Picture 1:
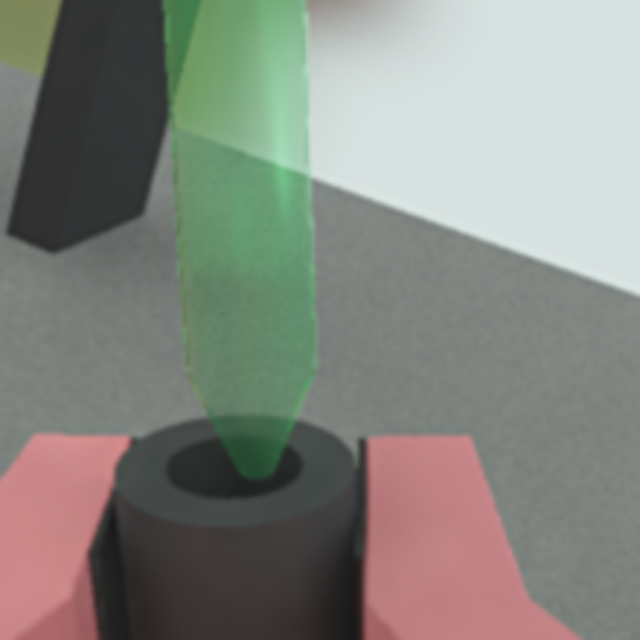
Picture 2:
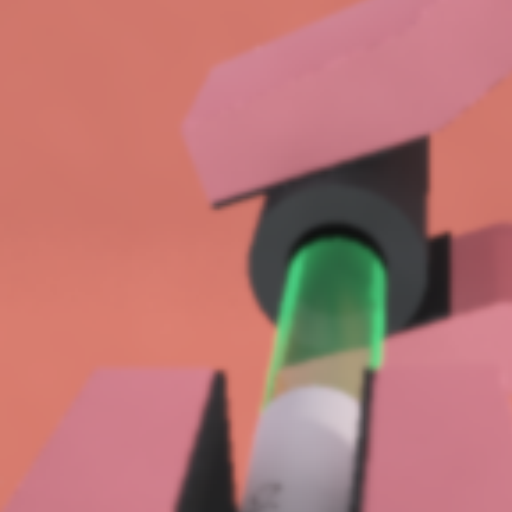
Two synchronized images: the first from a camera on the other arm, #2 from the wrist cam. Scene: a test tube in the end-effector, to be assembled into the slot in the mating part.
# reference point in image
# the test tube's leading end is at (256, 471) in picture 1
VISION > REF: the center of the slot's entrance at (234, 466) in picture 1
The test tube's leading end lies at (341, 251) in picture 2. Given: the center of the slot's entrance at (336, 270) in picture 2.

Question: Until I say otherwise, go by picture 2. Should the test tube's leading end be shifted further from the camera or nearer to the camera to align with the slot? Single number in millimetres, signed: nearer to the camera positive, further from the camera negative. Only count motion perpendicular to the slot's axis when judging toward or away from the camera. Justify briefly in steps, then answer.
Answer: Picture 2: tip at (341, 251), slot at (336, 270)
Picture 1: tip at (256, 471), slot at (234, 466)
Let g be the gap along the axis, d the offset away from picture 2's camera, and s the offset to the right in picture 2
s ≈ 0.2 mm
In picture 2 it looks -1.6 mm out along the axis: 0.39 g + 0.92 d = -1.6
In picture 1 it looks -0.4 mm out along the axis: 0.89 g + 0.27 d - 0.38 s = -0.4
Solving: g = 0.2 mm, d = -1.8 mm
=> -1.8
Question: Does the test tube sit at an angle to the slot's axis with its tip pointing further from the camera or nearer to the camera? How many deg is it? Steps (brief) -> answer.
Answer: If it were straight, the test tube would be seen about 22° from end-on
It's seen about 22° from end-on
Its rear end leans 22 - 22 = 0°
=> 0°
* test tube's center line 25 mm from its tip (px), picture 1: (238, 85)
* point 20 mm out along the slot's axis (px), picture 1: (218, 166)
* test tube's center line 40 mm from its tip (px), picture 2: (310, 482)
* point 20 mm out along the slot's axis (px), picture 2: (320, 371)
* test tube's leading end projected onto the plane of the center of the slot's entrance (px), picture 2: (341, 251)
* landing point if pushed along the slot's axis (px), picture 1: (256, 473)
